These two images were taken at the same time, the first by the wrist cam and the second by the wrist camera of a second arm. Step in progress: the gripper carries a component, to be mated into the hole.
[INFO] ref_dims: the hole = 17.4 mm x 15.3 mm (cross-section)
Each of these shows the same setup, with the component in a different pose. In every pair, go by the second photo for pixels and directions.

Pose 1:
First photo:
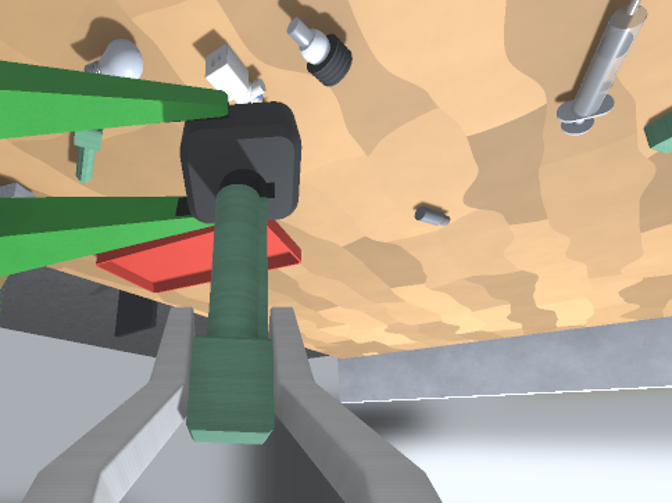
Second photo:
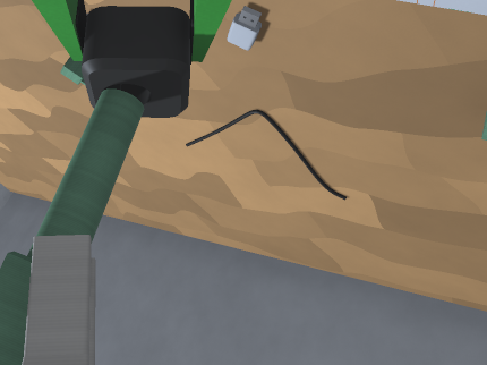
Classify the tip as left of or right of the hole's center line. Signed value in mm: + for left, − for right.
1.0
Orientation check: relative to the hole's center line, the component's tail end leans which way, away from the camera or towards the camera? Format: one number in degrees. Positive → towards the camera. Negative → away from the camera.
2
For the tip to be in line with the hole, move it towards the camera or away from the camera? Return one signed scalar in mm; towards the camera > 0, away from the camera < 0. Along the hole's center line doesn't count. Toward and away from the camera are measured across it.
-1.5
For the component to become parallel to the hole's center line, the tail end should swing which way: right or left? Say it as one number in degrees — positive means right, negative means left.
18

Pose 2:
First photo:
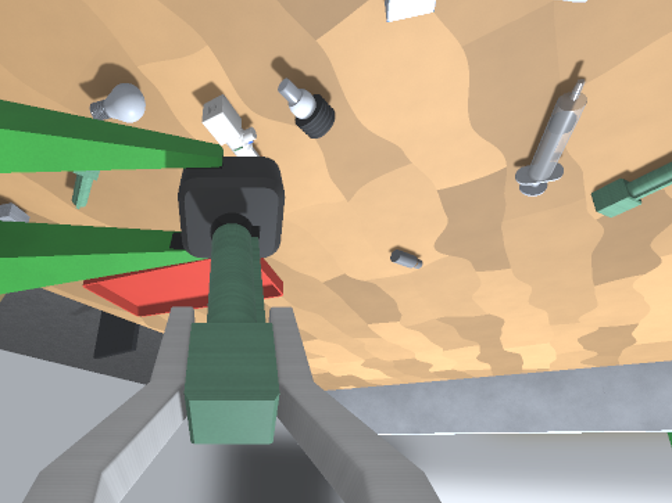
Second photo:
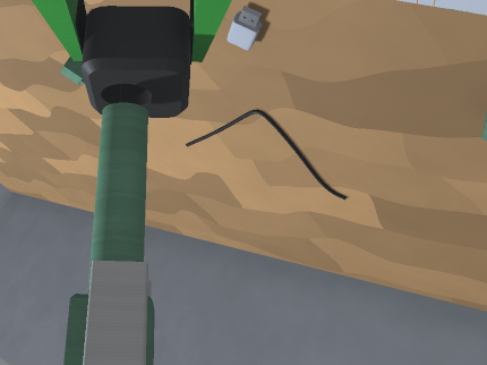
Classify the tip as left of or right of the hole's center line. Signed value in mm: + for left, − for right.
0.0
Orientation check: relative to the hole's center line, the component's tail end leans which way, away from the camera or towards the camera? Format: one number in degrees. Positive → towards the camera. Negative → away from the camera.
0
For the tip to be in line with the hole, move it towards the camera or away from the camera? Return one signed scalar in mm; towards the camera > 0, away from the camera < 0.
0.0
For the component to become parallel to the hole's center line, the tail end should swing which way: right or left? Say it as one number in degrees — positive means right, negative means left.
0
